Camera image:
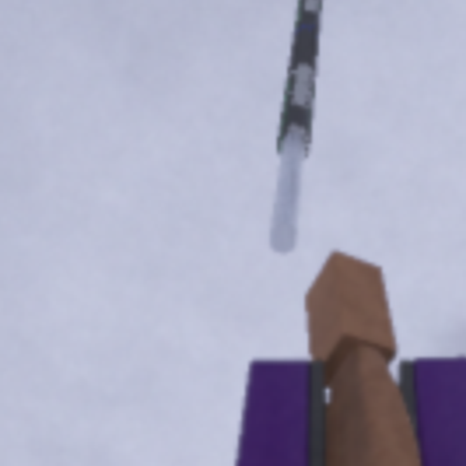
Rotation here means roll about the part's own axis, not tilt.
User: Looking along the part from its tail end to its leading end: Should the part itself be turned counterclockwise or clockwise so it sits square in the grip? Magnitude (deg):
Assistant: counterclockwise, 28°

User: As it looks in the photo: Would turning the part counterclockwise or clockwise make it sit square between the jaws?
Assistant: counterclockwise

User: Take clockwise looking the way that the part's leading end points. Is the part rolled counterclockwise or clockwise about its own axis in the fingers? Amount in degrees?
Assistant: clockwise, 28°

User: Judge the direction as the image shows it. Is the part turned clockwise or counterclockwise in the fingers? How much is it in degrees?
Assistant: clockwise, 28°
